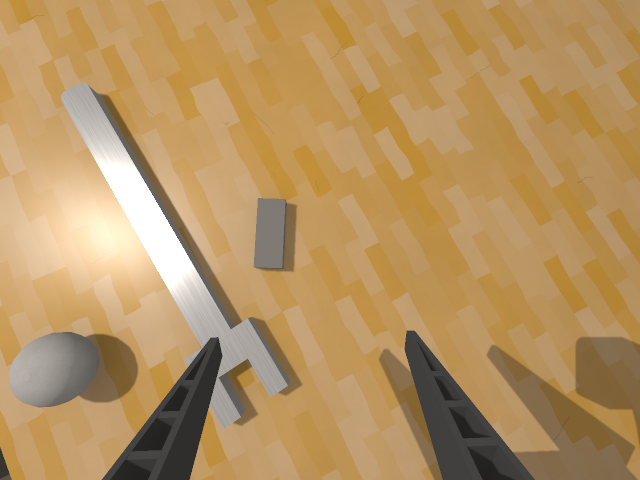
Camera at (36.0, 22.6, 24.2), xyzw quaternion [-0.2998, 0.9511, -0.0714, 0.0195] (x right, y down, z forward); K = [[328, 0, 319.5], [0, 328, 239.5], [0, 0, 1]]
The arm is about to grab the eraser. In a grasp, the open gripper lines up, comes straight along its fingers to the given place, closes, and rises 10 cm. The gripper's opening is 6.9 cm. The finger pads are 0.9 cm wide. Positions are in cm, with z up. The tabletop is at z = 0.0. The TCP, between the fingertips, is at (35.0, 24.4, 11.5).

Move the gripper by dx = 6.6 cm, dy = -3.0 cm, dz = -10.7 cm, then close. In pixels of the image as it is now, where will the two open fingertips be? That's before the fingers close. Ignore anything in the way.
(216, 231) and (312, 228)

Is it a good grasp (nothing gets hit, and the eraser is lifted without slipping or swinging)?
Yes
